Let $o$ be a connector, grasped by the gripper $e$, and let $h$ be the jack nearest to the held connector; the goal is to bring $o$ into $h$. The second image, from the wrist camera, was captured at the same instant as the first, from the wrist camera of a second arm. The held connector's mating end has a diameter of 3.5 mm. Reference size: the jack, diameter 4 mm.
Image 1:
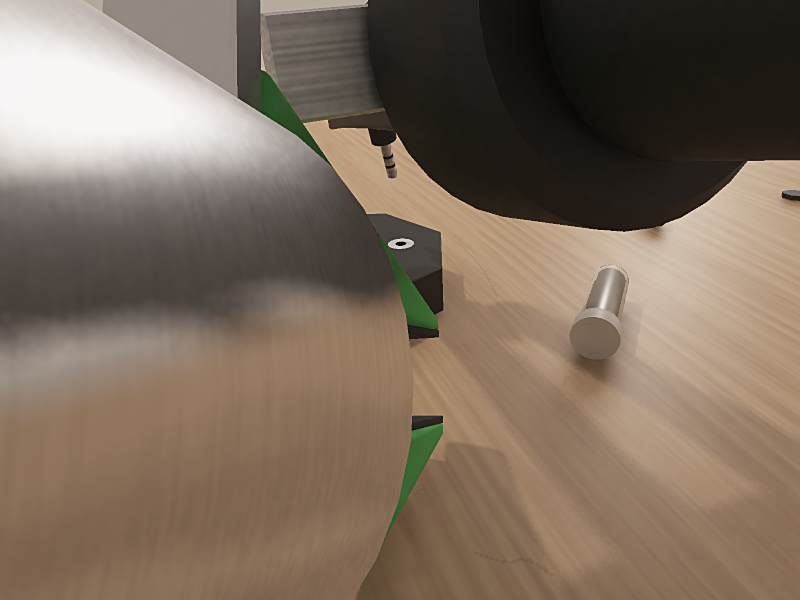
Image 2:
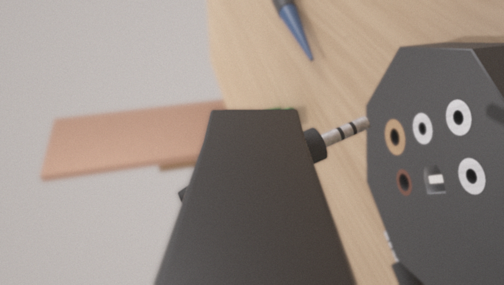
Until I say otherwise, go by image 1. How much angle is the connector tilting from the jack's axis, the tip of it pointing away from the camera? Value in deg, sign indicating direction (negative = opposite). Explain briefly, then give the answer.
If it were straight, the connector would be seen about 73° from end-on
It's seen about 61° from end-on
Its rear end leans 73 - 61 = 12° toward the camera, so its tip points away from the camera
Answer: 12

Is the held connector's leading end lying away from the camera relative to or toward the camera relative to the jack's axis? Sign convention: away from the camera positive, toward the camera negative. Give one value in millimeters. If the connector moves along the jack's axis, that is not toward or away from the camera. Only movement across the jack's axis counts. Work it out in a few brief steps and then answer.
Image 1: tip at (393, 176), jack at (400, 243)
Image 2: tip at (367, 121), jack at (458, 117)
Let g be the gap along the axis, d the offset away from image 1's camera, and s the offset to the right in image 1
s ≈ -1.3 mm
In image 1 it looks 22.9 mm out along the axis: 0.92 g + 0.39 d = 22.9
In image 2 it looks -2.1 mm across the axis (down is positive): -0.84 d - 0.54 s = -2.1
Solving: g = 23.5 mm, d = 3.3 mm
Answer: 3.3

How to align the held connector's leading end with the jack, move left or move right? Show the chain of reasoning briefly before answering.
Tip at (393, 176), jack at (400, 243)
Gap along the axis ≈ 23.4 mm
Pushed straight in, it lands at (396, 240)
Its miss has a component of 3.7 px left
Scale that way ≈ 2.81 px/mm
Offset = 3.7 / 2.81 = 1.3 mm
Answer: right

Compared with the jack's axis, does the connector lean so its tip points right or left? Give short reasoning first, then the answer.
Tip at (393, 176)
10 mm back along its center line: (386, 150)
If it were straight, that would be at (391, 147)
The difference has a component of 4.7 px left
At about 3.0 px/mm, that's 4.7 / 3.0 = 1.6 mm
Its rear end leans asin(1.6 / 10) = 9° that way, so its tip points right
Answer: right
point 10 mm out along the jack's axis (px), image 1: (399, 217)
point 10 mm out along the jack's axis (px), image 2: (423, 122)
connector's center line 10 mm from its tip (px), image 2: (333, 136)
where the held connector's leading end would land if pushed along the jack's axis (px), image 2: (449, 110)
